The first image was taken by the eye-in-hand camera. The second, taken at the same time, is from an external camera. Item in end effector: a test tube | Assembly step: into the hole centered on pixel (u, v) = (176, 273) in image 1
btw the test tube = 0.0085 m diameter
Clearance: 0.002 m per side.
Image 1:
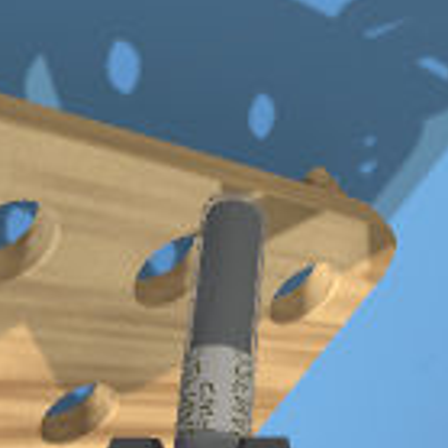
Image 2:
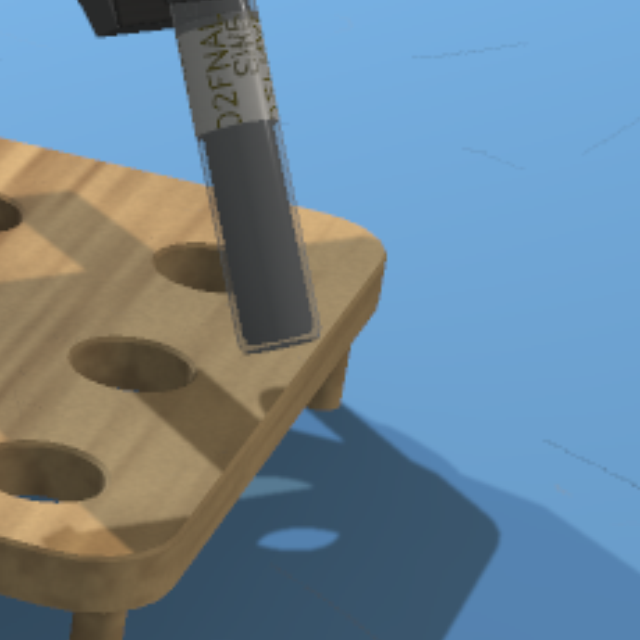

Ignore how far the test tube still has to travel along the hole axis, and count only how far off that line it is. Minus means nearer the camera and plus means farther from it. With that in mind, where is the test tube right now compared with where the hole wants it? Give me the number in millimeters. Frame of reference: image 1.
-9.4 mm
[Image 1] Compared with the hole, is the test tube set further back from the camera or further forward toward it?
Further forward
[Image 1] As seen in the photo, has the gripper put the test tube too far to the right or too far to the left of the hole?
It has put it too far to the right.
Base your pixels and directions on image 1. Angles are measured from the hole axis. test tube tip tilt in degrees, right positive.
34
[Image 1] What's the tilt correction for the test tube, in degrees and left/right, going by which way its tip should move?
34° left
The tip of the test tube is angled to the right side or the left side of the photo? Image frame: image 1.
It is angled to the right side.
